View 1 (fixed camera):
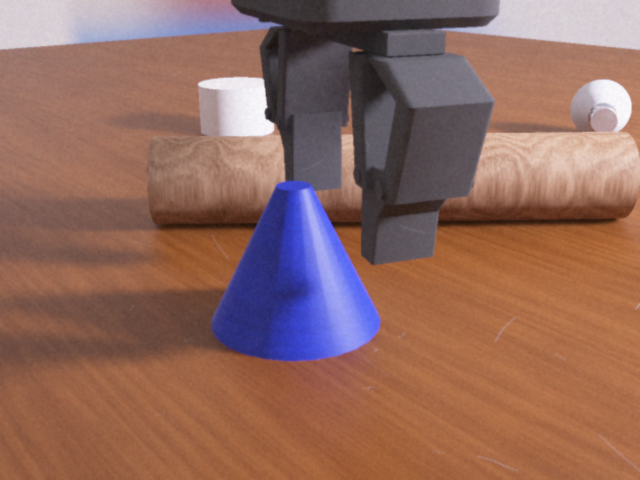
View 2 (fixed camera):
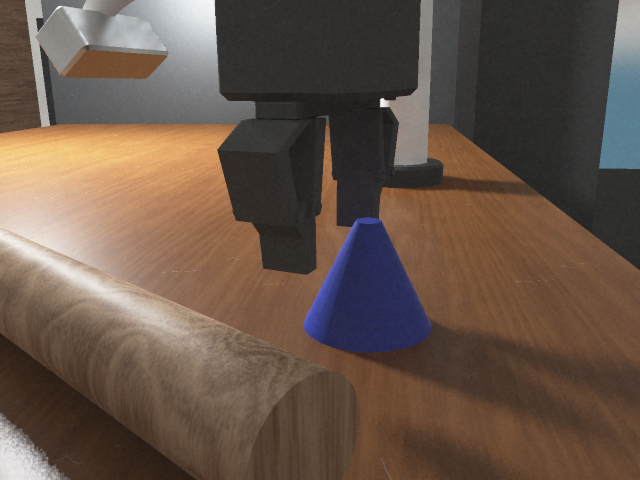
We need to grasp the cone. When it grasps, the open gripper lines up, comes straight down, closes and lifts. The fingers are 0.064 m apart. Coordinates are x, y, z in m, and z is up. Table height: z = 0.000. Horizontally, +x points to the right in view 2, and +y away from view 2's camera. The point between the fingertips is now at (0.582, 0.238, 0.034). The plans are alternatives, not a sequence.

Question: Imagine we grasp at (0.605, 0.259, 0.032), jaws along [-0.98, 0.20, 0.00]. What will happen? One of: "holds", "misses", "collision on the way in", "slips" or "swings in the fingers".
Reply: misses

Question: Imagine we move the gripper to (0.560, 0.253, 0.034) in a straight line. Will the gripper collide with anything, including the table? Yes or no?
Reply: No

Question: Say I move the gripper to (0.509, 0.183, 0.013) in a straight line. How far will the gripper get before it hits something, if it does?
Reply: About 0.040 m
